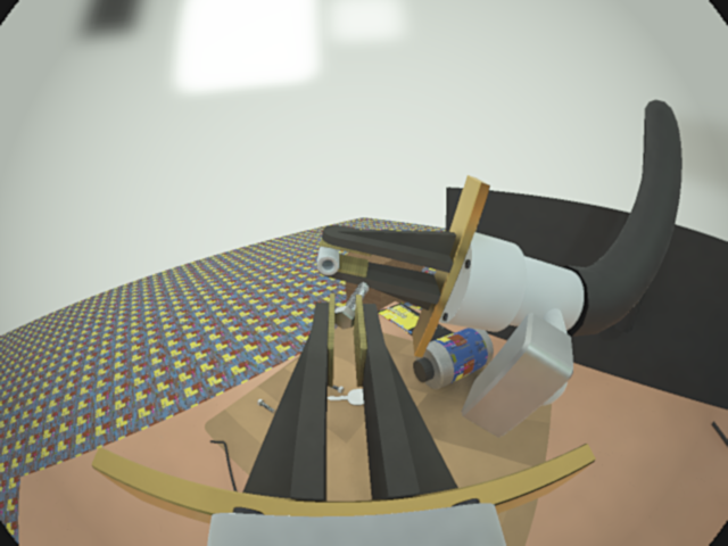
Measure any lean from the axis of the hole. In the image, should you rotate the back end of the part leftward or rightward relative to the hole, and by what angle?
Rightward, 21°

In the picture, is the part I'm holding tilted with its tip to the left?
No

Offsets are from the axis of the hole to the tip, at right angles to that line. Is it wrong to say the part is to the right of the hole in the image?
No

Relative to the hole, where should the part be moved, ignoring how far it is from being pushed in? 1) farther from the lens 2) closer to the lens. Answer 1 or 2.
2

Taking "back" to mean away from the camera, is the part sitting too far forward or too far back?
too far back

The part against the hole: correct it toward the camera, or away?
toward the camera
